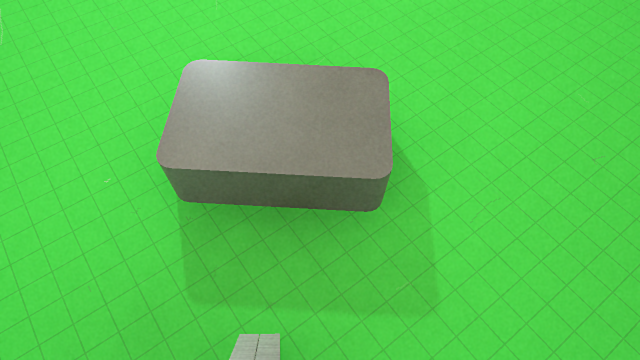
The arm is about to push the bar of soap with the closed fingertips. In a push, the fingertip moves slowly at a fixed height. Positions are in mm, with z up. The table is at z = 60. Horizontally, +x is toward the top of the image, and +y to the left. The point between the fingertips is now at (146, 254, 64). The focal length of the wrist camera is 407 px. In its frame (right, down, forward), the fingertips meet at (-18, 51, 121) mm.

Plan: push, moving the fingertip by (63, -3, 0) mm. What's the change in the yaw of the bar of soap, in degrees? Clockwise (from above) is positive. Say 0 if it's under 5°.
0
